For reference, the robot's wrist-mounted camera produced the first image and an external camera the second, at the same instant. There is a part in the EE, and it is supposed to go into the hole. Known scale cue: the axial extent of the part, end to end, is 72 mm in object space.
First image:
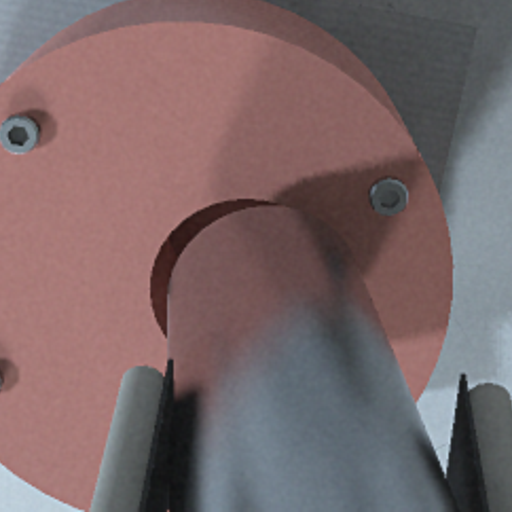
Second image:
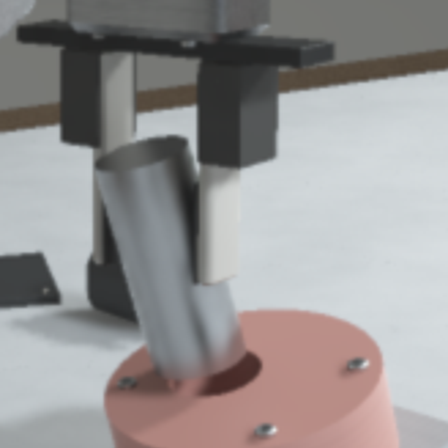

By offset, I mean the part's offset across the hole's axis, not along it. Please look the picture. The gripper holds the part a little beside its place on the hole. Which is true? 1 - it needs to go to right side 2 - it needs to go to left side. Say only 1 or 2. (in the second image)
1
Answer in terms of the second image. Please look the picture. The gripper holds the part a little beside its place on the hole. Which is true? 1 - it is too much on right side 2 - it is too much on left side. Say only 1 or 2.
2
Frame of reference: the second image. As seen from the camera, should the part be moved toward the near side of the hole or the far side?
near
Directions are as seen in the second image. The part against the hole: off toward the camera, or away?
away
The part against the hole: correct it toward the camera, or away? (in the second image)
toward the camera
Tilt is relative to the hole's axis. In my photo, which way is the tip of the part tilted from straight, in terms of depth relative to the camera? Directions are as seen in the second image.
Toward the camera
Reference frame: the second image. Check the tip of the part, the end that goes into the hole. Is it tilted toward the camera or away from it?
Toward the camera
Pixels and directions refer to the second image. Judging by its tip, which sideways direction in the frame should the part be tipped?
Left
